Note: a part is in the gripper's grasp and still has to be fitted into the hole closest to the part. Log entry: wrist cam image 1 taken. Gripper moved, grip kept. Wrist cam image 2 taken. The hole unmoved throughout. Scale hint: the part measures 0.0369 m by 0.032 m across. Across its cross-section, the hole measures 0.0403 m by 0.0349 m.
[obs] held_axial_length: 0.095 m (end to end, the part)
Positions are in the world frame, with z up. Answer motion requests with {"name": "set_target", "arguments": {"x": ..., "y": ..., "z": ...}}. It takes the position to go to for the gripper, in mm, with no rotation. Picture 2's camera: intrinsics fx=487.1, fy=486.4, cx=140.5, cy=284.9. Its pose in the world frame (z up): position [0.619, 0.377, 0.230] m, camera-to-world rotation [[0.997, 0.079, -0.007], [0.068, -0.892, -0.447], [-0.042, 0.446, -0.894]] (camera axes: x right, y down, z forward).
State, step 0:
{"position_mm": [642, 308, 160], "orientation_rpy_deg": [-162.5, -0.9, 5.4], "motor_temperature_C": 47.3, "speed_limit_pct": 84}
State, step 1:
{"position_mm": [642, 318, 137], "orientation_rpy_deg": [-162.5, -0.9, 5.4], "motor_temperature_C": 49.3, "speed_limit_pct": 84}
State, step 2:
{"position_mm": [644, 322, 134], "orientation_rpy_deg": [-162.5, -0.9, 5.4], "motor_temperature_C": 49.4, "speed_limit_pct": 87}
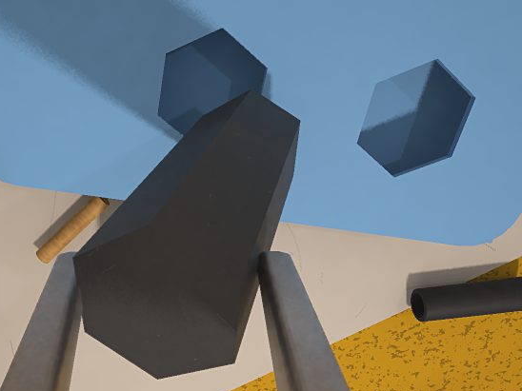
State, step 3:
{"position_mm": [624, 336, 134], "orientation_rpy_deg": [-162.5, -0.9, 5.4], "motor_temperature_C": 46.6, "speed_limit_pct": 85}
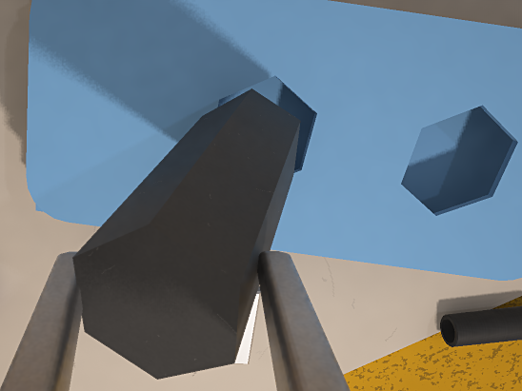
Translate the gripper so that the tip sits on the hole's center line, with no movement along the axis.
{"name": "set_target", "arguments": {"x": 631, "y": 338, "z": 134}}
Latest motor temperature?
46.6 C
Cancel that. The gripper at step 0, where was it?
[642, 308, 160]
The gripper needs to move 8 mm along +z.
{"name": "set_target", "arguments": {"x": 624, "y": 336, "z": 142}}
